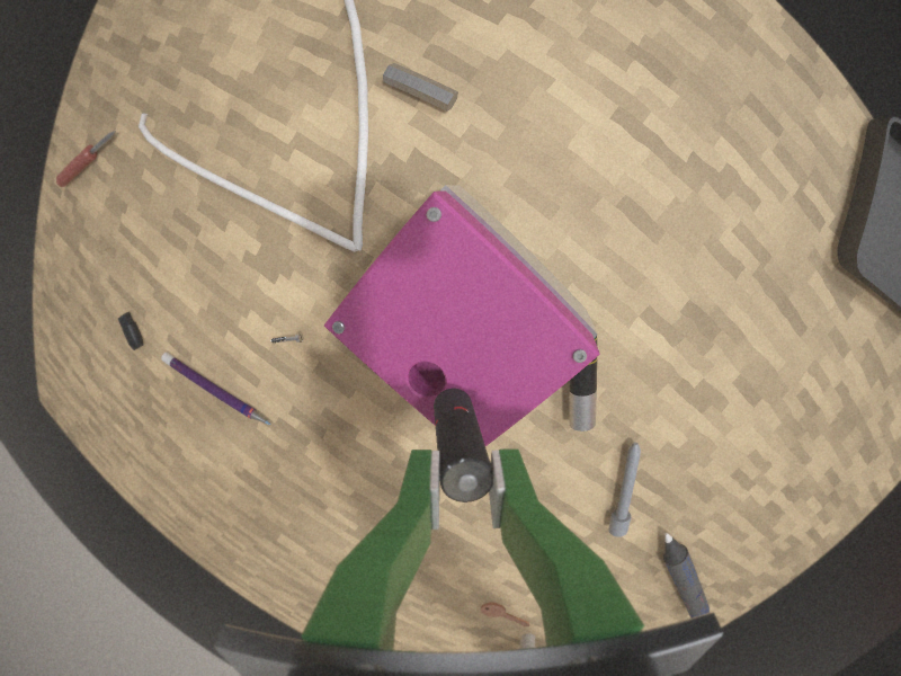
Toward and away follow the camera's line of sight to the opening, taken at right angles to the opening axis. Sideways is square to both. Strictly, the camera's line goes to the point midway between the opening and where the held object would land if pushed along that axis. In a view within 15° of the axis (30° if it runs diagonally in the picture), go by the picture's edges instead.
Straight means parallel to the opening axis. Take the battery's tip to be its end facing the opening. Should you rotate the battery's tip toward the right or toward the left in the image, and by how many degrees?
Toward the right, 11°

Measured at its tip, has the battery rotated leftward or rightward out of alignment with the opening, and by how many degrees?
Leftward, 11°

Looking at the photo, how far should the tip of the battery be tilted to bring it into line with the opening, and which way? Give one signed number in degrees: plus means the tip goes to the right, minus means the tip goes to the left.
11°

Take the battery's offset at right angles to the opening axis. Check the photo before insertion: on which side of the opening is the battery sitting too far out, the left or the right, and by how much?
The right, 12.9 mm

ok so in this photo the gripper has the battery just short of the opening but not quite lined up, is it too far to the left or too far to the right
too far to the right

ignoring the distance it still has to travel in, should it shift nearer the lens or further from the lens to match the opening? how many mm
nearer the lens, 2.4 mm

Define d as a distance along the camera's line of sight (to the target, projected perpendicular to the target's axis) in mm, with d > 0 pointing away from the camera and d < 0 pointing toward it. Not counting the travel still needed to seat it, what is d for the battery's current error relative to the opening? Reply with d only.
2.4

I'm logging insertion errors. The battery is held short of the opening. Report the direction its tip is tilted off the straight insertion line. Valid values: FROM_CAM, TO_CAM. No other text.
FROM_CAM

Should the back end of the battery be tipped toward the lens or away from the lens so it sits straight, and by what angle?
Away from the lens, 12°

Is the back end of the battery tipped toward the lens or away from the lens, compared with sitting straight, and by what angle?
Toward the lens, 12°
